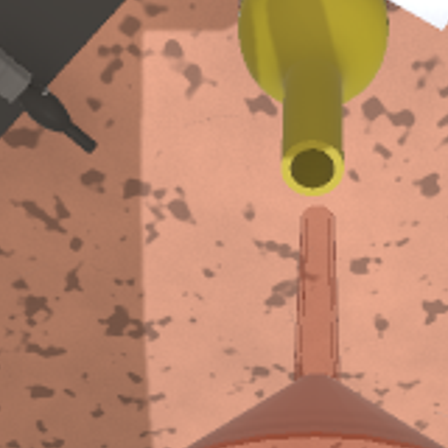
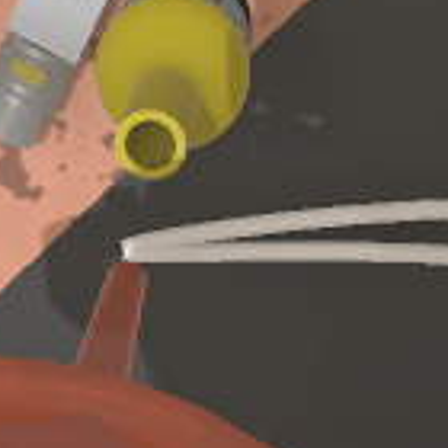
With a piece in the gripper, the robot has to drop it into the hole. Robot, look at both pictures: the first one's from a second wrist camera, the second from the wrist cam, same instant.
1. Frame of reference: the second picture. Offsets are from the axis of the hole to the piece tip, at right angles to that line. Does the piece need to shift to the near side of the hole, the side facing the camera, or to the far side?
near
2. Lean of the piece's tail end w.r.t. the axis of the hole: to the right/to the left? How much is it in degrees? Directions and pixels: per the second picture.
0 degrees
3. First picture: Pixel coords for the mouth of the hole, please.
(312, 168)
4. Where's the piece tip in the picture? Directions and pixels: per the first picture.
(317, 219)
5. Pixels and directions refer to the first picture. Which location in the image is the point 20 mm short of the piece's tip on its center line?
(317, 307)
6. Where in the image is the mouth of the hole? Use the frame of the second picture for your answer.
(150, 145)
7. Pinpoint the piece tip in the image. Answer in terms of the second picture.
(127, 277)
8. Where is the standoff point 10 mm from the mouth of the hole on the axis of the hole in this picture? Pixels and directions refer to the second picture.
(143, 166)
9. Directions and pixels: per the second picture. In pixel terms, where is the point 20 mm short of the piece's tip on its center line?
(106, 352)
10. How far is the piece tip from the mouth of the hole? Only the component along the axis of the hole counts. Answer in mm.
27.2 mm
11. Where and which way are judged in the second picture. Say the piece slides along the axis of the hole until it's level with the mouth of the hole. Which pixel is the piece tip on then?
(147, 203)
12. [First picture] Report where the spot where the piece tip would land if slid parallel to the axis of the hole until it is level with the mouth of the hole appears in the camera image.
(317, 118)
